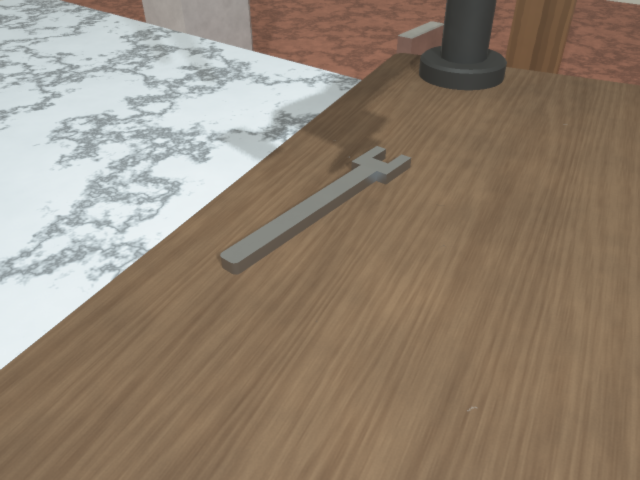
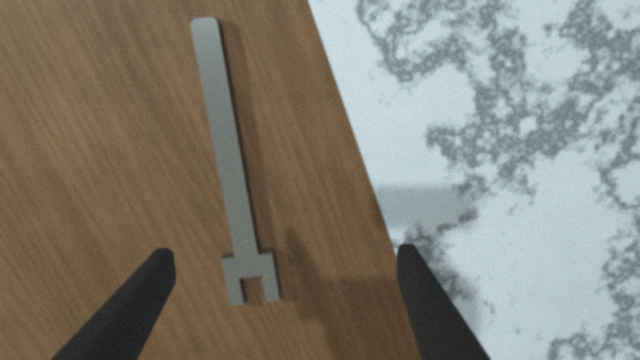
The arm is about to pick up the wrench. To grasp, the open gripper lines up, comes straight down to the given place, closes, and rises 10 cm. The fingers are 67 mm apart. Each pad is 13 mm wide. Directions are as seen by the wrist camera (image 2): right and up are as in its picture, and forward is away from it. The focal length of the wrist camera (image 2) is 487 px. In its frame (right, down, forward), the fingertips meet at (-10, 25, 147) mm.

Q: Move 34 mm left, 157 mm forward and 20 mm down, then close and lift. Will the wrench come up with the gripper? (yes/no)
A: yes

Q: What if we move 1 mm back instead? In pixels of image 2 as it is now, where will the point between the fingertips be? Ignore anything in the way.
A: (285, 263)

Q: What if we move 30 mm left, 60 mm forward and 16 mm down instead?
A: (225, 276)

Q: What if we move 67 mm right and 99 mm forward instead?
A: (431, 229)
